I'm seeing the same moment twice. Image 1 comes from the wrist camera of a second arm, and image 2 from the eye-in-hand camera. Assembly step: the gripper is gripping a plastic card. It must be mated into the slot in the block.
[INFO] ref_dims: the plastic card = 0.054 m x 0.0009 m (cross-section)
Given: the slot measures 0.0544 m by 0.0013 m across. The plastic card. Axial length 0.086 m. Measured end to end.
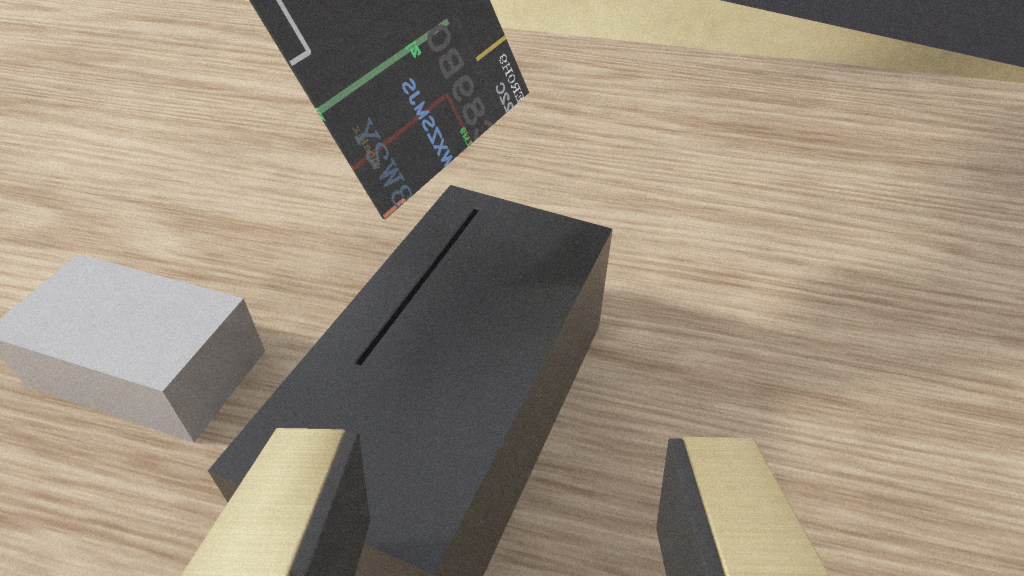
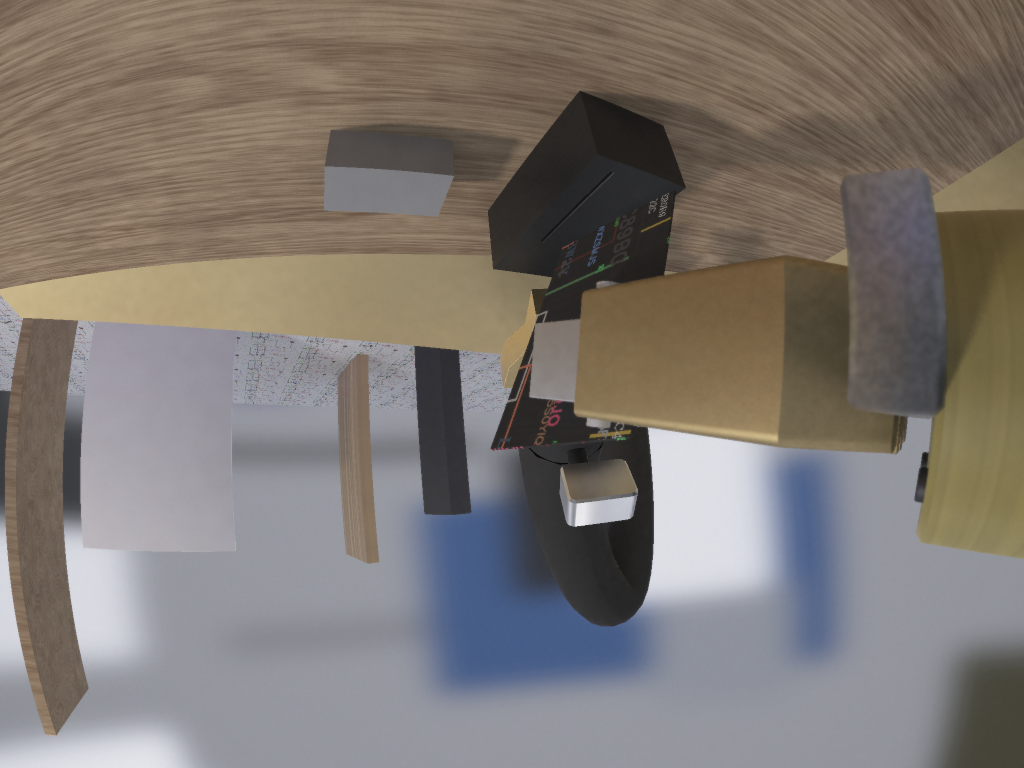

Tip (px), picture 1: [463, 150]
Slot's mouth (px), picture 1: [424, 276]
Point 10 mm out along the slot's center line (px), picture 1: [420, 243]
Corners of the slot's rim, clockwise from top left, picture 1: [472, 210], [477, 211], [363, 361], [357, 358]
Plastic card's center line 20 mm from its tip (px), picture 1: [421, 68]
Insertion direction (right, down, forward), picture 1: [0.00, 0.71, 0.71]
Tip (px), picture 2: [614, 221]
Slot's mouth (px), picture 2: [573, 210]
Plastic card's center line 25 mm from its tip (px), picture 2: [600, 271]
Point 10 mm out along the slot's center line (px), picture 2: [577, 230]
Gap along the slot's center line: 19.6 mm
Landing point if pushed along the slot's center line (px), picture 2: [604, 178]
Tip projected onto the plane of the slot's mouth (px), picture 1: [467, 218]
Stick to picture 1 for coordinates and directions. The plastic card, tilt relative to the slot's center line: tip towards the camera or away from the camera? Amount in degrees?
15 deg towards
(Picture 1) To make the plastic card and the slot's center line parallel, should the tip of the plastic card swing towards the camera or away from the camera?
Away
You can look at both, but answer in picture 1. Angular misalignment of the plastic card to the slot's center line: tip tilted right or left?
Right
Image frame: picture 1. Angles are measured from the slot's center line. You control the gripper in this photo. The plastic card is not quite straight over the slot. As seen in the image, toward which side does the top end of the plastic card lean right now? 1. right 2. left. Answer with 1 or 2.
2
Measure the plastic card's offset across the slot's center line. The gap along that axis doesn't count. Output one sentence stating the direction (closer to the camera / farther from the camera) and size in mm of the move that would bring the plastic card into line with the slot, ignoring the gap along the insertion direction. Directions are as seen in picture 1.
Move it 19.8 mm closer to the camera.
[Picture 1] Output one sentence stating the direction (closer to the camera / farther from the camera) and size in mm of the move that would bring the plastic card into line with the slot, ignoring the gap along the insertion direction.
Move it 19.8 mm closer to the camera.
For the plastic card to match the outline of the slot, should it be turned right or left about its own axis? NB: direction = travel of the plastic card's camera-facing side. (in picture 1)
Right
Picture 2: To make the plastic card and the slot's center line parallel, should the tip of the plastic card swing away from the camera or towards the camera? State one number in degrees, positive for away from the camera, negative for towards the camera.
-18
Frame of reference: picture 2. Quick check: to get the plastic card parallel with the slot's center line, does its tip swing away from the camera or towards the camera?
Towards
